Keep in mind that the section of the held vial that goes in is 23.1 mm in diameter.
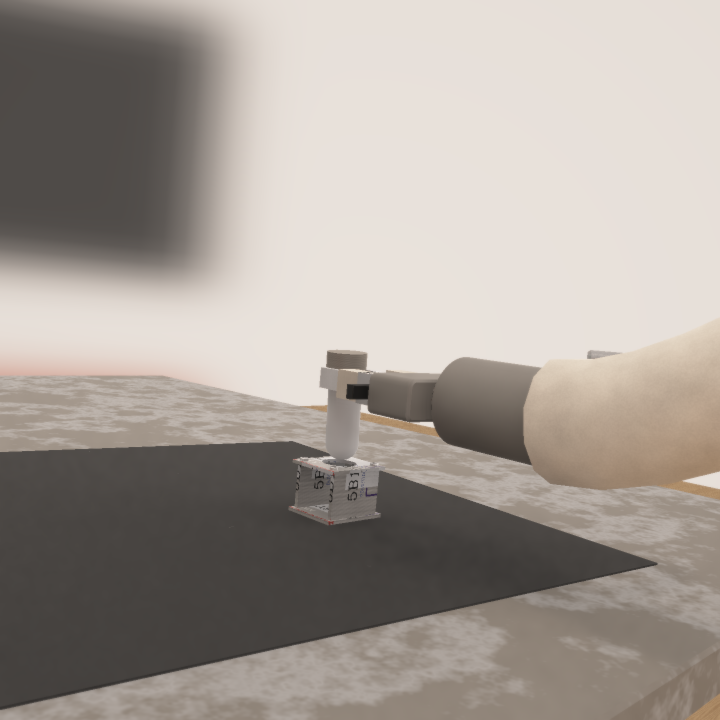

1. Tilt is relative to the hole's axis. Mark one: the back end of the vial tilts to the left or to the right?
left
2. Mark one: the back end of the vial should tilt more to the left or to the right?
right
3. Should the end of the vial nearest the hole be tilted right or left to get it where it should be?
left
